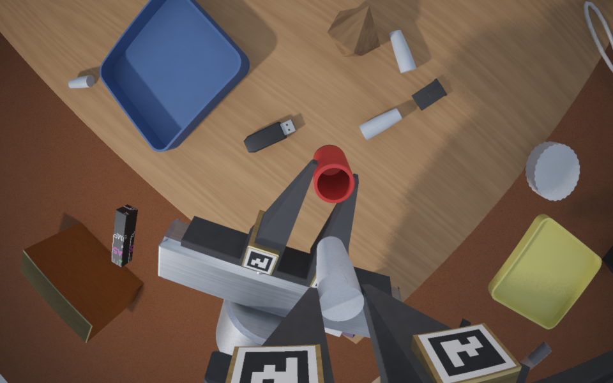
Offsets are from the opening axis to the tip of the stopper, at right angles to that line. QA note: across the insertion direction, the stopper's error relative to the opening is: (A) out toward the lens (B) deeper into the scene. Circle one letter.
B
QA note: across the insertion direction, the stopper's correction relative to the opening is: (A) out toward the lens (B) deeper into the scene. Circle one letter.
A
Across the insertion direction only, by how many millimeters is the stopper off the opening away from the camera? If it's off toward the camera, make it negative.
+23 mm
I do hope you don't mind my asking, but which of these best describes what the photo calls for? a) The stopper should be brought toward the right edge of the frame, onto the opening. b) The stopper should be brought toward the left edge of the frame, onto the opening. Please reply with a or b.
a
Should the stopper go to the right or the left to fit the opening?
It should go to the right.
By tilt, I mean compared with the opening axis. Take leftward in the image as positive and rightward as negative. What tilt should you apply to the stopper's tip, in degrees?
-3°
